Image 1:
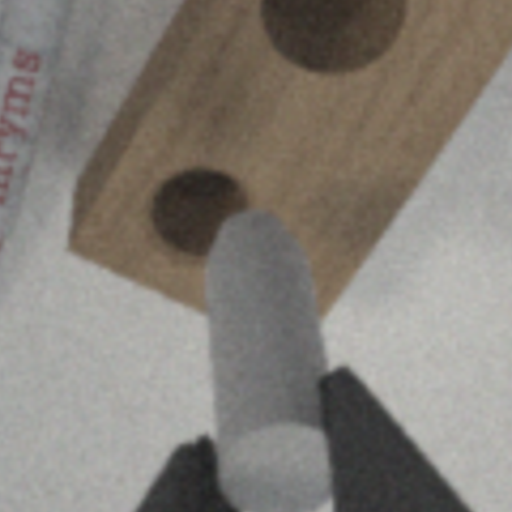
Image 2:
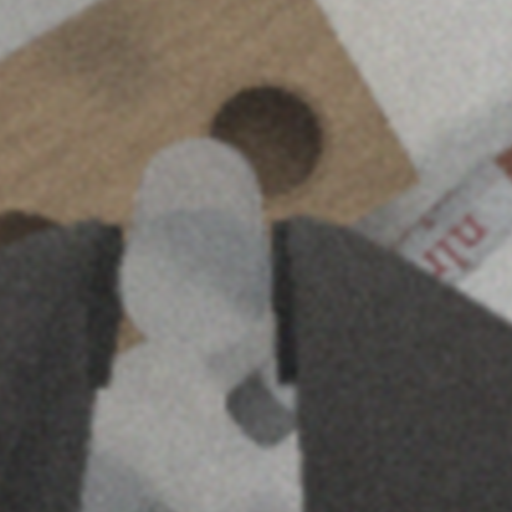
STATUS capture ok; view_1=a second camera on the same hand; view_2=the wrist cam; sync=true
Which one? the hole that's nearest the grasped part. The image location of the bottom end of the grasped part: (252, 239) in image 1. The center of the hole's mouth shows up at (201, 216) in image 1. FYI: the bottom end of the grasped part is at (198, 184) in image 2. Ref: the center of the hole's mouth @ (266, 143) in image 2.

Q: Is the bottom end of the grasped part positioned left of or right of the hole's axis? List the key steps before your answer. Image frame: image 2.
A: Leading end at (198, 184), hole at (266, 143)
Gap along the axis ≈ 20.7 mm
Pushed straight in, it lands at (201, 154)
Its miss has a component of 64.3 px left
Scale that way ≈ 6.24 px/mm
Offset = 64.3 / 6.24 = 10.3 mm
Answer: left

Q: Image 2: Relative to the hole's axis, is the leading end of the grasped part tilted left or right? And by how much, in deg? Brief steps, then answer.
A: Leading end at (198, 184)
50 mm back along its center line: (197, 263)
If it were straight, that would be at (188, 281)
The difference has a component of 8.5 px right
At about 8.55 px/mm, that's 8.5 / 8.55 = 1.0 mm
Its tail end leans asin(1.0 / 50) = 1° that way, so its leading end points left
Answer: left, 1 degree

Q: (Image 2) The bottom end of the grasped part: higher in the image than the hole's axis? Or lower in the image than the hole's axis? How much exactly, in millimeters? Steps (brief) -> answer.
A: Leading end at (198, 184), hole at (266, 143)
Gap along the axis ≈ 20.7 mm
Pushed straight in, it lands at (201, 154)
Its miss has a component of 11.1 px down in the image
Scale that way ≈ 6.1 px/mm
Offset = 11.1 / 6.1 = 1.8 mm
Answer: lower, 1.8 mm

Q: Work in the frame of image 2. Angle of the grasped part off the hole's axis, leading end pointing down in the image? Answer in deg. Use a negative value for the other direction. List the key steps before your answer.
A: Leading end at (198, 184)
50 mm back along its center line: (197, 263)
If it were straight, that would be at (188, 281)
The difference has a component of 17.2 px up in the image
At about 8.18 px/mm, that's 17.2 / 8.18 = 2.1 mm
Its tail end leans asin(2.1 / 50) = 2° that way, so its leading end points down in the image
Answer: 2
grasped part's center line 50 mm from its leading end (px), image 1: (277, 432)
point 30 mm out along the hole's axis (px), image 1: (207, 303)
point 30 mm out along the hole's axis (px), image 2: (269, 186)
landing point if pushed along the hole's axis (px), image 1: (245, 183)
